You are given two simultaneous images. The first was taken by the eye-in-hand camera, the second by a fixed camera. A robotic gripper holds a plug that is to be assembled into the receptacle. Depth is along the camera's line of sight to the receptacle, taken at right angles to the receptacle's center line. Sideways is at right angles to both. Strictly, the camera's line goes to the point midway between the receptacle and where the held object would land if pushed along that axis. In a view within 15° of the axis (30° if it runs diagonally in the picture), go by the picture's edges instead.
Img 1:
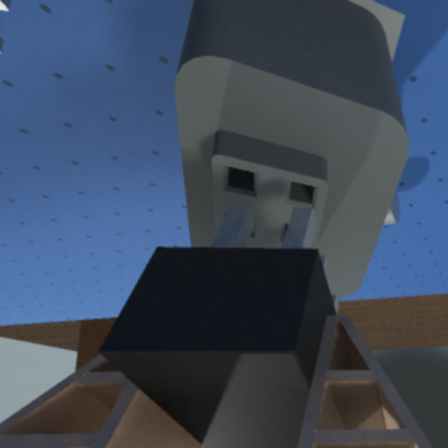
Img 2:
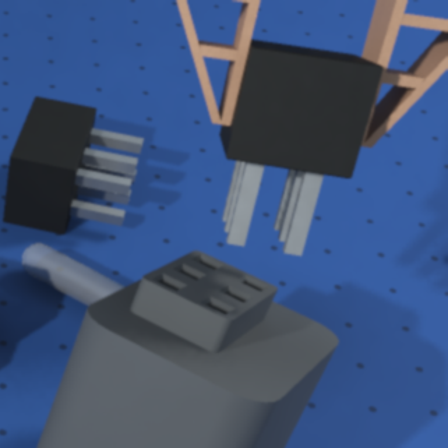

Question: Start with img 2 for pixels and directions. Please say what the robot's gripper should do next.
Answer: Tilt the plug's tail end 10° right and 4° toward the camera, pivoting on its leading end. Twist it 21° clockwise, as seen from its tail end. Move the plug 5 mm left and 3 mm toward the camera. Then push it straight in.
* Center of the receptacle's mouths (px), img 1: [268, 230]
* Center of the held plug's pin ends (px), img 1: [291, 261]
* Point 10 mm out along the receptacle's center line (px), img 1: [267, 261]
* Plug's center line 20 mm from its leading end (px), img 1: [272, 332]
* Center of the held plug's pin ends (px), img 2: [259, 236]
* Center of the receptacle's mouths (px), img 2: [212, 282]
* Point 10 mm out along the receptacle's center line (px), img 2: [230, 242]
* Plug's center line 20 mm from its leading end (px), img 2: [283, 143]
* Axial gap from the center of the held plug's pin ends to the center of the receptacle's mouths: 13 mm
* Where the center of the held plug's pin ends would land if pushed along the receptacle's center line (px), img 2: [236, 287]
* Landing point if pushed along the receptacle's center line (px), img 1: [291, 221]
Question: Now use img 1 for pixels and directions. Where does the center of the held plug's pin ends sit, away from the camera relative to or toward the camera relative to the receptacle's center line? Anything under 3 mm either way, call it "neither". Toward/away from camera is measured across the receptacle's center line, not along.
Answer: Toward
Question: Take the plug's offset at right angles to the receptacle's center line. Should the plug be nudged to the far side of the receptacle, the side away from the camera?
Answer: Yes
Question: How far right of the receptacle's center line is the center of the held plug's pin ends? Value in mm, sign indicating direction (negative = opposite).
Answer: +5
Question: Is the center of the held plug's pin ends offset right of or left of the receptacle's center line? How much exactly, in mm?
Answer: 5 mm right
